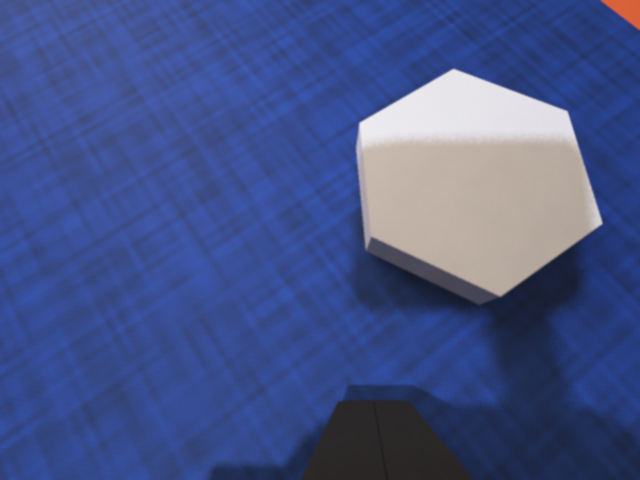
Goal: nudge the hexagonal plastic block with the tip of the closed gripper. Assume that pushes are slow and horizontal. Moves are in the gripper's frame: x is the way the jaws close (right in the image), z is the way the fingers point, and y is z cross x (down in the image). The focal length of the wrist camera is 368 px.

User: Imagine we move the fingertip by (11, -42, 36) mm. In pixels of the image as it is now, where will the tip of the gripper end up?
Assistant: (404, 178)

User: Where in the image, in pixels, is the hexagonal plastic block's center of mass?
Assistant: (465, 181)

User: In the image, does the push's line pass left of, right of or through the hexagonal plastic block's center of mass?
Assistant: Left of it

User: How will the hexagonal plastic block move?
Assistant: It slides, and turns clockwise by about 20° (seen from above).

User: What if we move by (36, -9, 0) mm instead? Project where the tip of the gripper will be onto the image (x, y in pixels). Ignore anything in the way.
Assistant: (546, 372)

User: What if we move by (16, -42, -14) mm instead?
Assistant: (514, 262)
